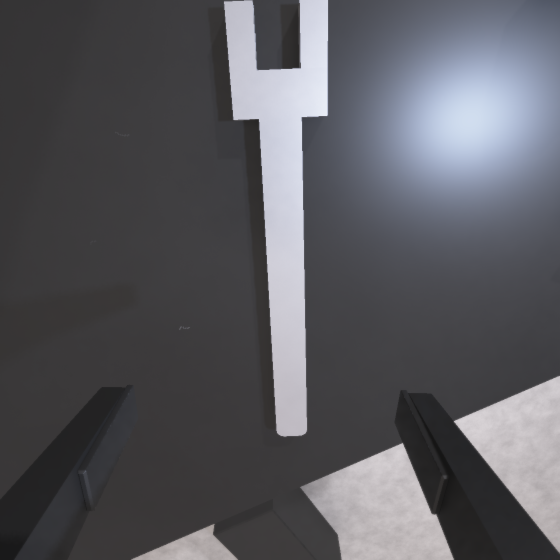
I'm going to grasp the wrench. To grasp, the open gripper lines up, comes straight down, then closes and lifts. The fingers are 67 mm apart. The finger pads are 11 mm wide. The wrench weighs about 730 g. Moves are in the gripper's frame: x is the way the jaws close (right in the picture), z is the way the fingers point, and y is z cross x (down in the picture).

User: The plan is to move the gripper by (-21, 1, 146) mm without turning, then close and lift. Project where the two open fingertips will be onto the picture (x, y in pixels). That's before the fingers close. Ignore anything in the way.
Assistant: (183, 241) and (291, 244)

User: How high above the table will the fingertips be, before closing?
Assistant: 6 mm

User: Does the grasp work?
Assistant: No.

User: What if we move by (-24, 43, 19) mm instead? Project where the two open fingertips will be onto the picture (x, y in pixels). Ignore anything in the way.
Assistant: (100, 461) and (294, 464)

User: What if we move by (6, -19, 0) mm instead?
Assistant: (152, 338) and (431, 344)

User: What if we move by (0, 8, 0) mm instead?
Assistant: (139, 424) and (392, 428)

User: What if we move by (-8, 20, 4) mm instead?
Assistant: (121, 447) and (355, 451)
